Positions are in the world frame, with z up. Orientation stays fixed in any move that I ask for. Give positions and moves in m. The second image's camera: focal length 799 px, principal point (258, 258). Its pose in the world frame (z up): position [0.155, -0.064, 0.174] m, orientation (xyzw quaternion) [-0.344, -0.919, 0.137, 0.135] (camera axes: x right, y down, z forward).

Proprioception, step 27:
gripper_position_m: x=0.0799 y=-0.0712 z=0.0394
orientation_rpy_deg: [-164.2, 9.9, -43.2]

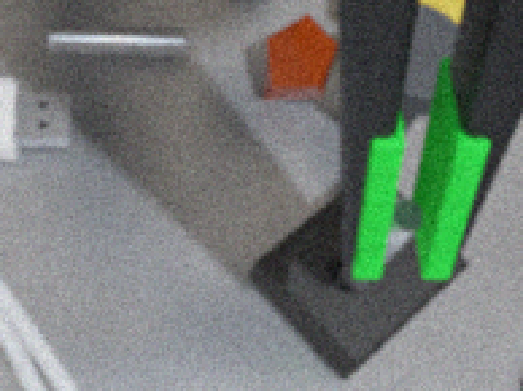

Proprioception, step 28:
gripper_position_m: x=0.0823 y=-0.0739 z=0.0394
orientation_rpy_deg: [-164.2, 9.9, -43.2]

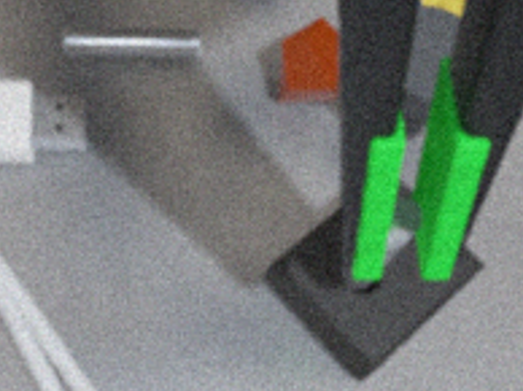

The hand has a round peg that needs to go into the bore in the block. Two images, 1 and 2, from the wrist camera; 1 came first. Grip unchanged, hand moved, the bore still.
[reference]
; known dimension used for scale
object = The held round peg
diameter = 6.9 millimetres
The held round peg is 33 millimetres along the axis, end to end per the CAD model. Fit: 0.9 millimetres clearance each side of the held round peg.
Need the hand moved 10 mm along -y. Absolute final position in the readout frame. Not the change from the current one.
x=0.0823 y=-0.0839 z=0.0394
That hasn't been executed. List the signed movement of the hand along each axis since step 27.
x=0.0024 y=-0.0027 z=0.0000
